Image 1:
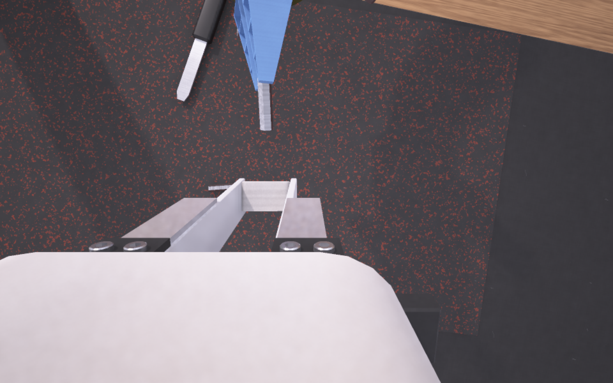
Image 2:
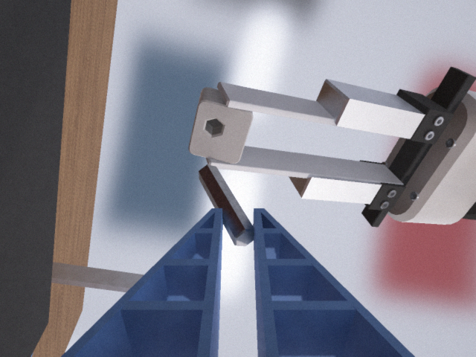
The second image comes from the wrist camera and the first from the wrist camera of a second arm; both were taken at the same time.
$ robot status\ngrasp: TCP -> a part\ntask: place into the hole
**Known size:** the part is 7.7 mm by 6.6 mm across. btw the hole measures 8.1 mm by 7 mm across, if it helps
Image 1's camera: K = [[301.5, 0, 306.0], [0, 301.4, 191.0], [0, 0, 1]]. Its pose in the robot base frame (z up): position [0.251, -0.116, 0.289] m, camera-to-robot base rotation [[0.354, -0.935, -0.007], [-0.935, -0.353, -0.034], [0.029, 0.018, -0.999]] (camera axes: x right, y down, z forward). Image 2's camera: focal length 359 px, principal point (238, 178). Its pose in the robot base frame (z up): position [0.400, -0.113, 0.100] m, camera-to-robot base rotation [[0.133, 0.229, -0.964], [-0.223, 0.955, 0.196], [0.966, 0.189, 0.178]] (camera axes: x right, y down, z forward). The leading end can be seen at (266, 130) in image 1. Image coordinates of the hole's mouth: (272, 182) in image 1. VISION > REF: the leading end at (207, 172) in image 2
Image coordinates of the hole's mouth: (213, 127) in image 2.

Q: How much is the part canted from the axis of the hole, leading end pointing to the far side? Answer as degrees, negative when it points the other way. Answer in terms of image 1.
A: +24
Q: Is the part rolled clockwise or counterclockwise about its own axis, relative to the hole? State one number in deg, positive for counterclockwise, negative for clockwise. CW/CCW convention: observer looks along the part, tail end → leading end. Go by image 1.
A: +17
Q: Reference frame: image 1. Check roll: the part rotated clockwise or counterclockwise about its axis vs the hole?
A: Counterclockwise
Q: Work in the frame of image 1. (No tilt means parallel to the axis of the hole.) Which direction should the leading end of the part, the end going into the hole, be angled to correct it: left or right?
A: left
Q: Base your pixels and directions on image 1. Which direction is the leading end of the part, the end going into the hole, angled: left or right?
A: right
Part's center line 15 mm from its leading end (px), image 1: (265, 103)
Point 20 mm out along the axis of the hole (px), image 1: (271, 148)
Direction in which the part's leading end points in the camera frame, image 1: [0.00, 0.92, 0.38]
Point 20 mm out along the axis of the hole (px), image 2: (210, 150)
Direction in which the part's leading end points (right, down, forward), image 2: [-0.39, -0.59, 0.70]
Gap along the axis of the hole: 31 mm
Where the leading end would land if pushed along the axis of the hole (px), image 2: (212, 133)
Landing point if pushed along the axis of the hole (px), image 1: (267, 182)
